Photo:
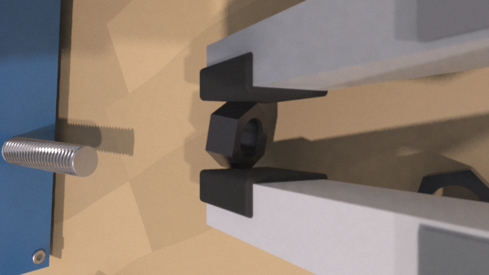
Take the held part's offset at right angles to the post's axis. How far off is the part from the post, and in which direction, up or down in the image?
13.0 mm up
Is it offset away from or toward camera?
Away
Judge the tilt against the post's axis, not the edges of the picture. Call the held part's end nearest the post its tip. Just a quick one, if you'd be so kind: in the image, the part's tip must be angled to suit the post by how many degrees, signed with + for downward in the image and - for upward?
+7°
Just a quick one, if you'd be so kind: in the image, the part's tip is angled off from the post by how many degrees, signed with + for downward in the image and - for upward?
-7°
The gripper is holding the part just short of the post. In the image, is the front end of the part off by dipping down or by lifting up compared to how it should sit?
up
